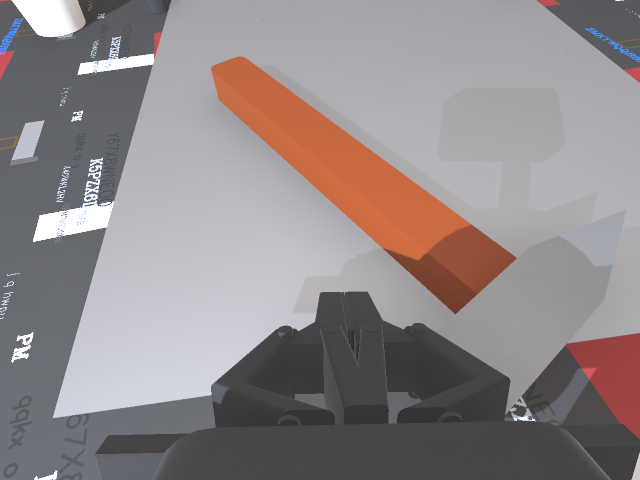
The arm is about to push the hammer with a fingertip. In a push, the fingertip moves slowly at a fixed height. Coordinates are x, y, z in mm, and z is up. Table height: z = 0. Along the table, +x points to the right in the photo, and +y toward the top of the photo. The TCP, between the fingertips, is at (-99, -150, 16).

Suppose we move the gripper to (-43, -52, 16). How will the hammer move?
It slides, and turns clockwise by about 50° (seen from above).

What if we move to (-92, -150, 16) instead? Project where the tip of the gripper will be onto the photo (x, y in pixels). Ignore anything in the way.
(360, 311)
